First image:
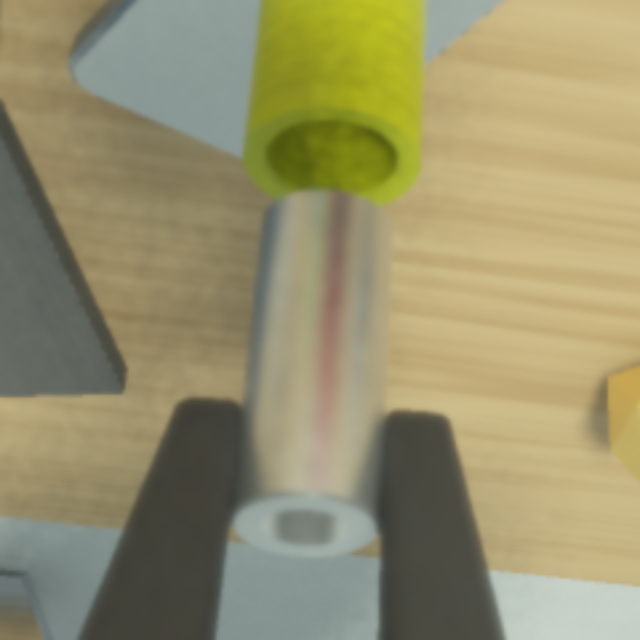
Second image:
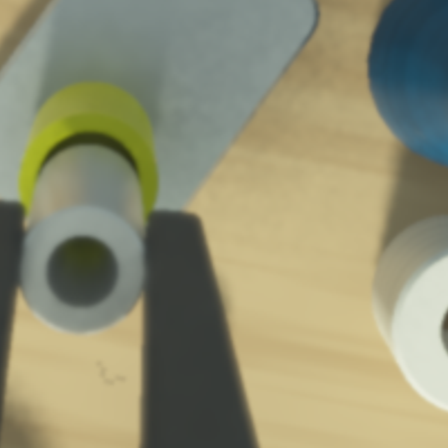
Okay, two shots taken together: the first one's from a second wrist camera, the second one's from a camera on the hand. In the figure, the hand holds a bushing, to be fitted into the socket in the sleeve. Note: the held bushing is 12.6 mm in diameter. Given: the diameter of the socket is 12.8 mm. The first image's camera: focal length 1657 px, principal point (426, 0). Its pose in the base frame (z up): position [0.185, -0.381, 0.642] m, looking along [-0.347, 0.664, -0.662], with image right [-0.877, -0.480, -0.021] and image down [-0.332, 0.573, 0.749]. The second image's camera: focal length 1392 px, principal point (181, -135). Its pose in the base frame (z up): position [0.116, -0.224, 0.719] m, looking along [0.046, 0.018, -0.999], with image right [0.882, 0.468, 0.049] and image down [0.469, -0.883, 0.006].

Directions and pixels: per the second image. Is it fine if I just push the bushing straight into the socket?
Yes. It's lined up and straight, so push it straight in.
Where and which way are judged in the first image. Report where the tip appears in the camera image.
(327, 228)
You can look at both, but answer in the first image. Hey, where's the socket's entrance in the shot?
(332, 161)
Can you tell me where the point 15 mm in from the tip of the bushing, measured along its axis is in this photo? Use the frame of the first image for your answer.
(316, 371)
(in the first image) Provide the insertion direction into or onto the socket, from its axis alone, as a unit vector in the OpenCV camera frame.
[0.02, -0.75, 0.66]
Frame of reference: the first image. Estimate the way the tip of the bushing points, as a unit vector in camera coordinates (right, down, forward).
[0.02, -0.75, 0.66]
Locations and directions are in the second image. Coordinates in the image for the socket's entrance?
(88, 183)
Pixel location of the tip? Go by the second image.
(87, 198)
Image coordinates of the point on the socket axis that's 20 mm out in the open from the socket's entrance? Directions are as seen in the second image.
(85, 226)
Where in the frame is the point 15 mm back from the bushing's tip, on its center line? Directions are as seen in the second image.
(85, 232)
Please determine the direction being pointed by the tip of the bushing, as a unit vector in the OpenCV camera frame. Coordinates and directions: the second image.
[-0.05, 0.00, 1.00]
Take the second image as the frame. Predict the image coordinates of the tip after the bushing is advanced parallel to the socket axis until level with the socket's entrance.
(88, 183)
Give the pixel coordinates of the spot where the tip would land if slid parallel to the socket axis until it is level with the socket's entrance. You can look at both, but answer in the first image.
(332, 162)
